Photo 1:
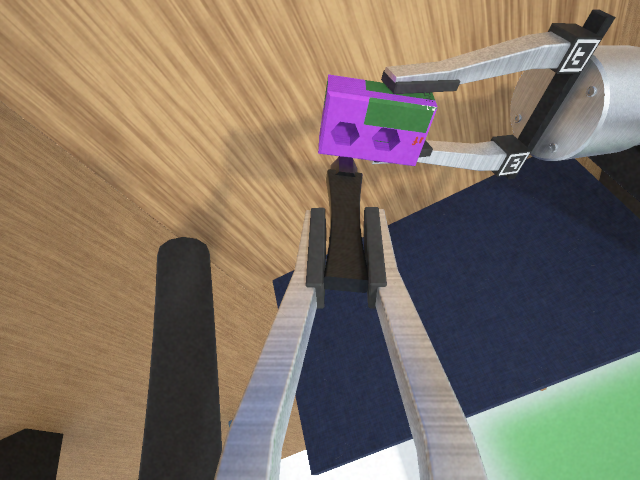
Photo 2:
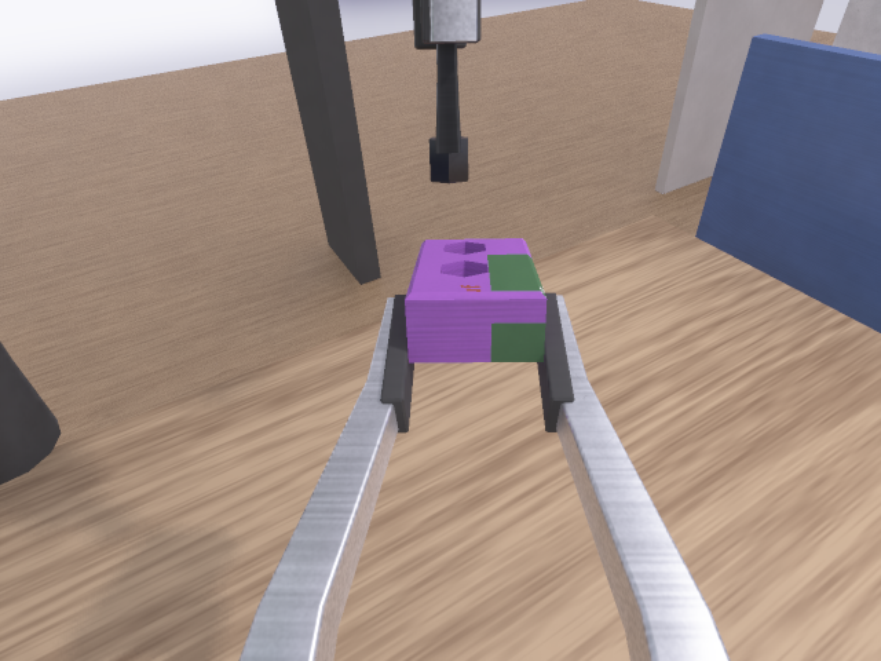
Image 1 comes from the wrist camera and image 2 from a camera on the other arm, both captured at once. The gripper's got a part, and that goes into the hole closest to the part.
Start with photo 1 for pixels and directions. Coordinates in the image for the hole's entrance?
(345, 134)
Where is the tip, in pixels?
(343, 166)
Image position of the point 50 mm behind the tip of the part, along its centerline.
(345, 257)
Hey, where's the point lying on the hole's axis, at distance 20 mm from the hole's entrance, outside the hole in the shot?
(345, 161)
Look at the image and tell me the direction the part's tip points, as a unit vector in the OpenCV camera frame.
[0.02, -0.72, 0.69]
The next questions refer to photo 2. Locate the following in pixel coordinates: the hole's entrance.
(464, 247)
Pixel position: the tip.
(449, 180)
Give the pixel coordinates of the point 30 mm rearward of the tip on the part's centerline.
(447, 54)
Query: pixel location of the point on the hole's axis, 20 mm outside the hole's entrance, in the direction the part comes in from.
(463, 174)
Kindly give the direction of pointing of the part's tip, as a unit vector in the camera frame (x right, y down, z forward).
[0.02, 0.92, 0.40]
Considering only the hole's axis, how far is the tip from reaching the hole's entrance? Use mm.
18.6 mm
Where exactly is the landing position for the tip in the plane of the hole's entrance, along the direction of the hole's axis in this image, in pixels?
(451, 247)
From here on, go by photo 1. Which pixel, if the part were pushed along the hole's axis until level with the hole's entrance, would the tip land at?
(343, 141)
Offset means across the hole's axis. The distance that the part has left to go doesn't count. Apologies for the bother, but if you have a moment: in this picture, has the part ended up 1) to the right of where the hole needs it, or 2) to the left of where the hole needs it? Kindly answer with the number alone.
2
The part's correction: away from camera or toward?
Toward the camera.
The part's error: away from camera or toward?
Away from the camera.
